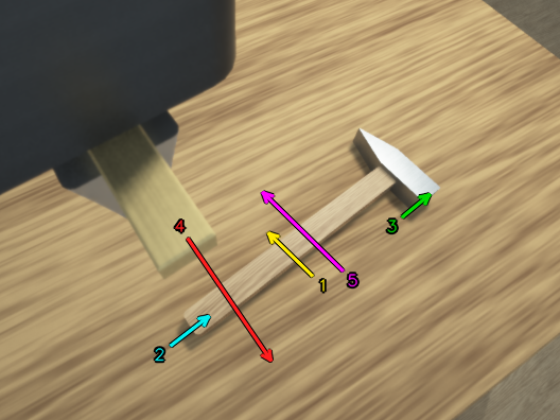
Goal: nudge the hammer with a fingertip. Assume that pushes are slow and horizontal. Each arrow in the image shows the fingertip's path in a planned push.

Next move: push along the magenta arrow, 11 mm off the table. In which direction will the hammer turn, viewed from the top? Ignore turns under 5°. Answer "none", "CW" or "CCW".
CW
